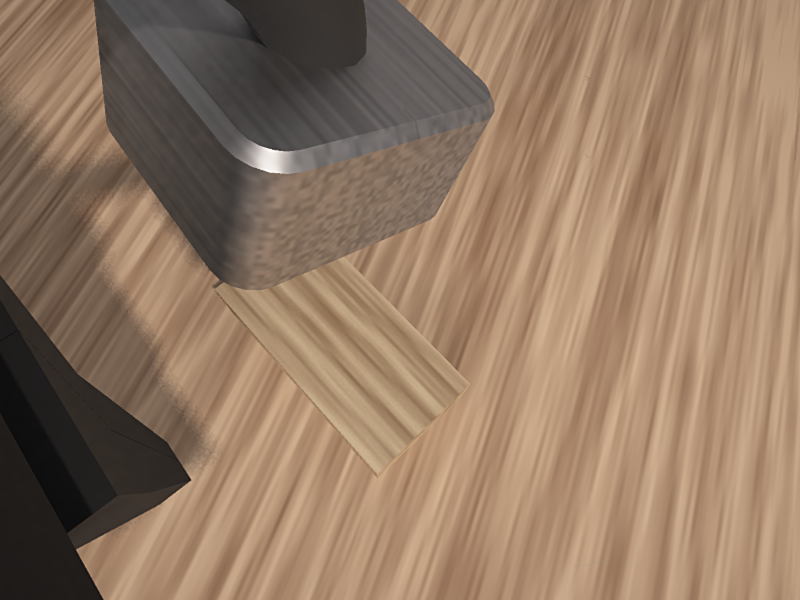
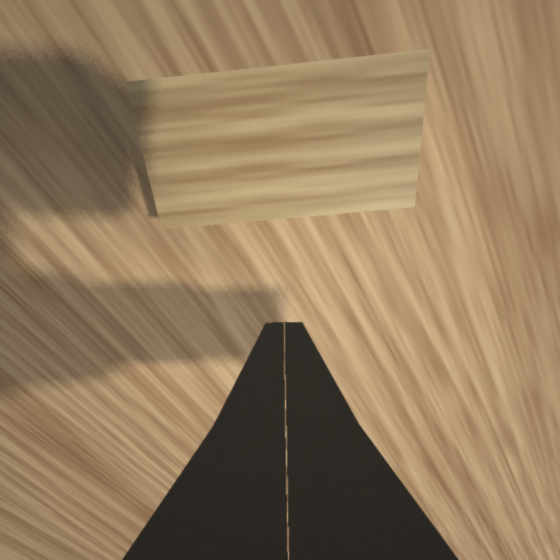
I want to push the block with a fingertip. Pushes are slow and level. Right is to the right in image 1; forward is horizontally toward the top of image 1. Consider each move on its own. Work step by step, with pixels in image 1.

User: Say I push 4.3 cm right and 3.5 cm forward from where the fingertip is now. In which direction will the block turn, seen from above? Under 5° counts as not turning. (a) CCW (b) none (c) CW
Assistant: Center of mass: (341, 345)
Path: (165, 473) to (318, 357)
The line of the push goes through the center of mass.
That leaves almost no lever to turn it.
Answer: b

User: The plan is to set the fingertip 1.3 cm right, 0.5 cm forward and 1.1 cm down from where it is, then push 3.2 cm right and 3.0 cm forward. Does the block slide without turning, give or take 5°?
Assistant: Center of mass: (341, 345)
Path: (220, 459) to (326, 368)
Looking along the push, its line passes 0.1 cm right of the center of mass.
That leaves almost no lever to turn it.
Answer: Yes.
